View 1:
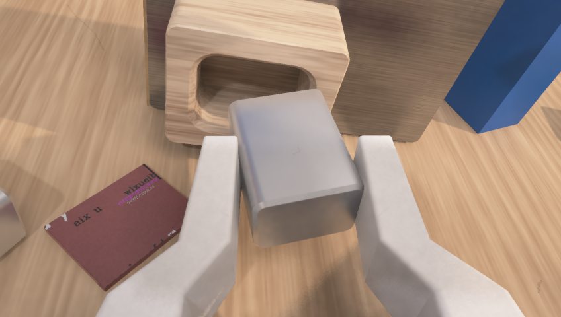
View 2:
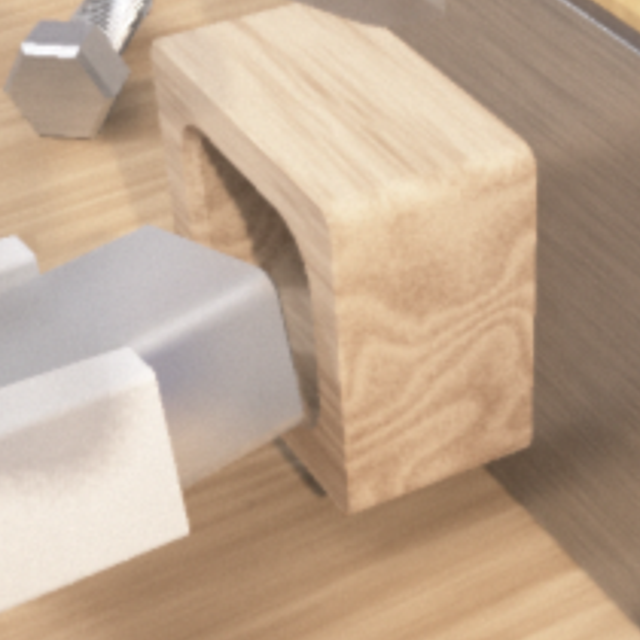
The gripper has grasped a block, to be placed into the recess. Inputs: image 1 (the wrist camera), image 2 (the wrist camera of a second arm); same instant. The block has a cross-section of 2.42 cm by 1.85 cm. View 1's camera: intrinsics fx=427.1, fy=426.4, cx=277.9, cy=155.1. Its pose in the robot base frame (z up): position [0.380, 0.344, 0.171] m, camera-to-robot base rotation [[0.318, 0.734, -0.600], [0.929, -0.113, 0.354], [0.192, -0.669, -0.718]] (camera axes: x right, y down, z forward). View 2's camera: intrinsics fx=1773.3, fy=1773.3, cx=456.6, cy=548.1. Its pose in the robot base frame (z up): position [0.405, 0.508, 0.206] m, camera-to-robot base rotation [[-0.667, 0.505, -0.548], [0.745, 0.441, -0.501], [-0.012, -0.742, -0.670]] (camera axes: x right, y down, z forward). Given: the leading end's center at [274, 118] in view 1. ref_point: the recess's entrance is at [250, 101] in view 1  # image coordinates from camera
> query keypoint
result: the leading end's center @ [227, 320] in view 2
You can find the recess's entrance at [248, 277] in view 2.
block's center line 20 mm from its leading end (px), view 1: [294, 178]
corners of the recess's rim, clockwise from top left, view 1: [197, 56], [315, 74], [294, 139], [192, 126]
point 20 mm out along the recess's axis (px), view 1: [248, 156]
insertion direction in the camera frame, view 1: [-0.02, -0.73, 0.68]
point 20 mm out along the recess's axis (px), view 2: [76, 331]
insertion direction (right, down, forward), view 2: [0.86, -0.34, 0.37]
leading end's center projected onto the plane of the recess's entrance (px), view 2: [274, 305]
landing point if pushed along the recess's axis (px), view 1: [274, 105]
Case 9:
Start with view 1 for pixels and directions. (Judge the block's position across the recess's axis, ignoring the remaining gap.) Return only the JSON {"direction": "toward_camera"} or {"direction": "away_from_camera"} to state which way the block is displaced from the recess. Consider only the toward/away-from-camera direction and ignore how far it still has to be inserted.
{"direction": "away_from_camera"}
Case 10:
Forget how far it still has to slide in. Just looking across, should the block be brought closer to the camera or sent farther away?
closer
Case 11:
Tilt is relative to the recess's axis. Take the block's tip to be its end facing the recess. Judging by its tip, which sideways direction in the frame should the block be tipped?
Right
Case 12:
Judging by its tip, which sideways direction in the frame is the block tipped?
Left
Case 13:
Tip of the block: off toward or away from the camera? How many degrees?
Toward, 2°
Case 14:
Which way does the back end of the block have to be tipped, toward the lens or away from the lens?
Toward the lens
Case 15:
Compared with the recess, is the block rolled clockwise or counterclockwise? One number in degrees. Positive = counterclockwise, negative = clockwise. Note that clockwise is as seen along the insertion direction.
10
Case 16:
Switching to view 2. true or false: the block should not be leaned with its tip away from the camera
true
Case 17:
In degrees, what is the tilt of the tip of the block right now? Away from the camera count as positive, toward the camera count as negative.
+11°
